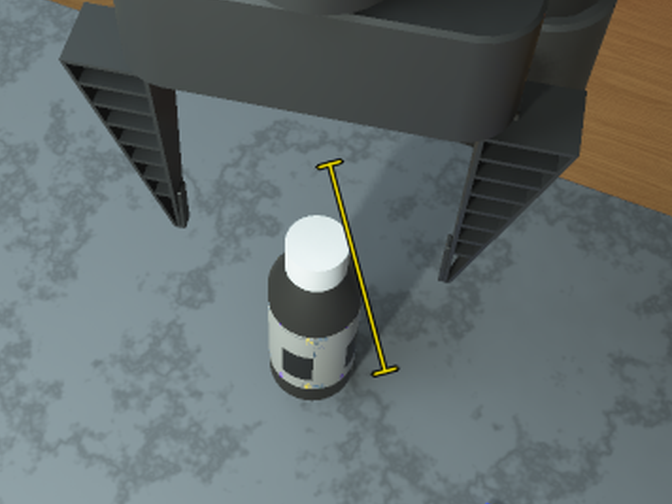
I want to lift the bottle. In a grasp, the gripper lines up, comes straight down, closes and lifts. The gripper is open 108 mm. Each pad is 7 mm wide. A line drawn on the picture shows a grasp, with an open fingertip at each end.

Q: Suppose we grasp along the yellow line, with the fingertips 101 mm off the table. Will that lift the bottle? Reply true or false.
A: false
